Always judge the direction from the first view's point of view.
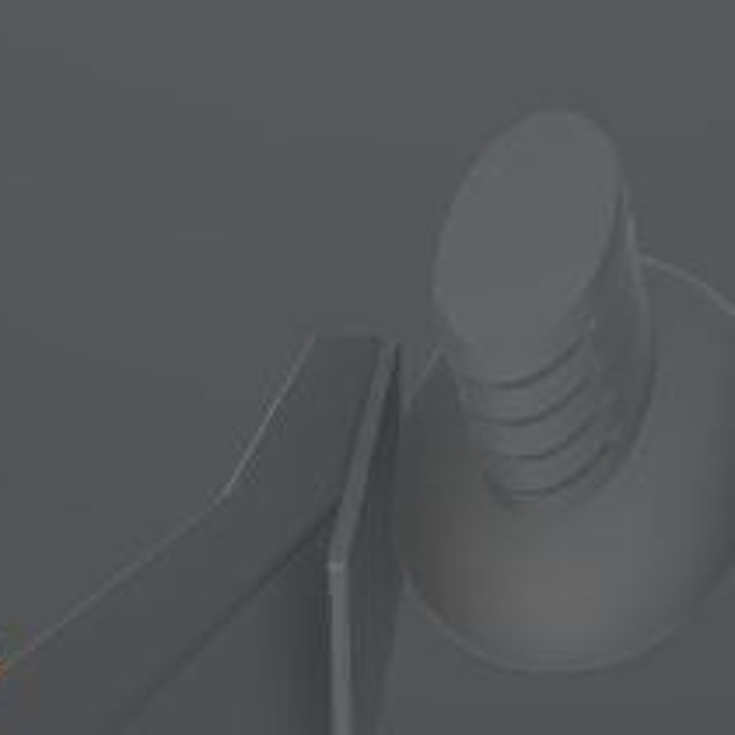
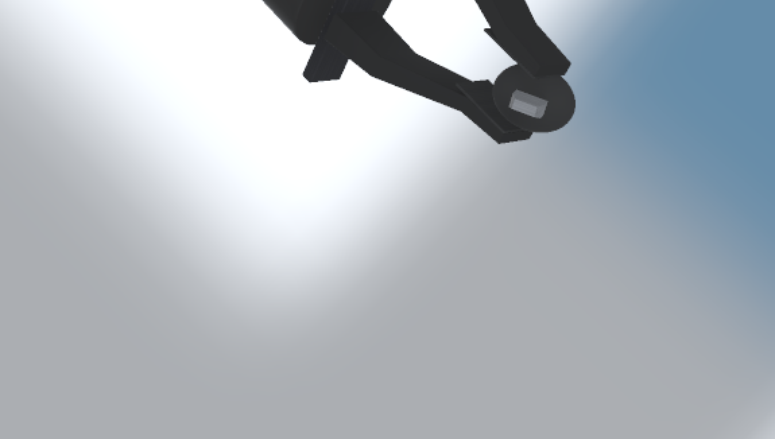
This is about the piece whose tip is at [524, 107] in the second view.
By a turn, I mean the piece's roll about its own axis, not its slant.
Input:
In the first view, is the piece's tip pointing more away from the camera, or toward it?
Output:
away
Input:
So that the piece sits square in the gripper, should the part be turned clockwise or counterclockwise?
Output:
counterclockwise
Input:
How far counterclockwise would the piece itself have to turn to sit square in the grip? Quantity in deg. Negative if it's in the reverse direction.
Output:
11
